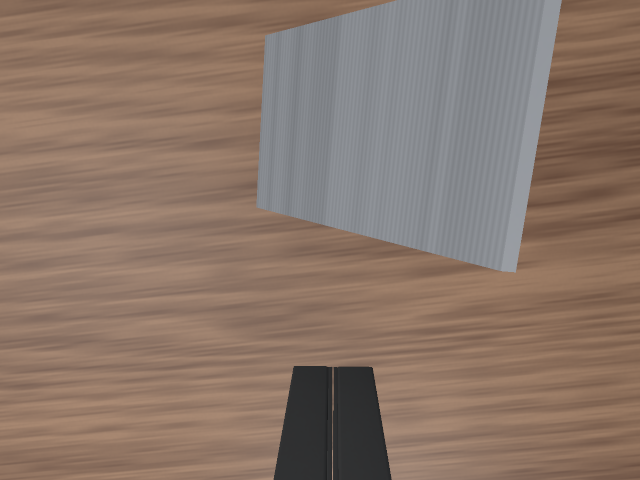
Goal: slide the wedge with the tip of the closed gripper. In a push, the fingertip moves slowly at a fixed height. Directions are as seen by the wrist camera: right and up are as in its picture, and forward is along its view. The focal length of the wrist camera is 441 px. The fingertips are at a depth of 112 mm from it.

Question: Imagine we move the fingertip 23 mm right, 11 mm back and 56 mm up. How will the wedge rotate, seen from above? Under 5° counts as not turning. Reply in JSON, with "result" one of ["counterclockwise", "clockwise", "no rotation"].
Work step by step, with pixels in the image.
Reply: The push goes from (332, 381) to (434, 152).
In the image, it goes mostly up.
The center of mass is at (389, 130). Projected to the push's height, it's at (382, 133).
The push's line passes right of the center of mass.
Pushing up, right of the center of mass, turns it counterclockwise.
Answer: {"result": "counterclockwise"}
